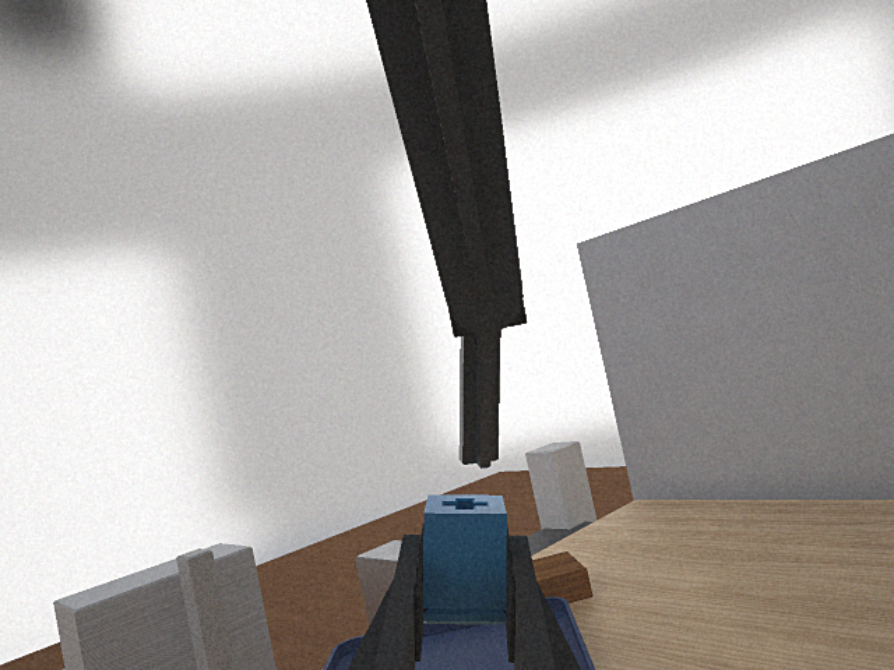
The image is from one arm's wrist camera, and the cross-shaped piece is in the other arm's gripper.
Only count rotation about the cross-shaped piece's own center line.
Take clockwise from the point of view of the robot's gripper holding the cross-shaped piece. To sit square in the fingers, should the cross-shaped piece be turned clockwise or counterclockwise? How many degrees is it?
clockwise, 18 deg

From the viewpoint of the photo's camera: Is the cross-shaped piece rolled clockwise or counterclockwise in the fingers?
counterclockwise

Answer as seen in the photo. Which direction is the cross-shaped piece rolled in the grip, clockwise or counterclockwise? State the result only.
counterclockwise

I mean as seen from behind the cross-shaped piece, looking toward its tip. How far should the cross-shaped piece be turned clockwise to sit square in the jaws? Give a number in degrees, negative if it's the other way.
18
